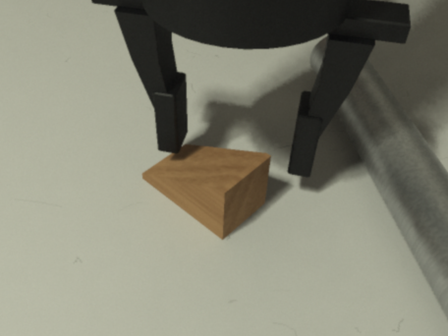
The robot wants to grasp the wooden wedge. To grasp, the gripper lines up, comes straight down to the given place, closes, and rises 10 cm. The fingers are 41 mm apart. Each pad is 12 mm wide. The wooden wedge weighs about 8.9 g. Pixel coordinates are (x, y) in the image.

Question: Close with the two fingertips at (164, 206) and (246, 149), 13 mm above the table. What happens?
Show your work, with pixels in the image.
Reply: Way in: clear.
The fingers overlap it by 7 mm from their tips.
Width at the pads: 23 mm
Once gripped, the pads press on it head-on.
Weight: about 8.9 g
Center of mass: (213, 182), 1 mm horizontally from the middle of where it's gripped
The pads can hold that.
Answer: It's held firmly, and lifts cleanly.
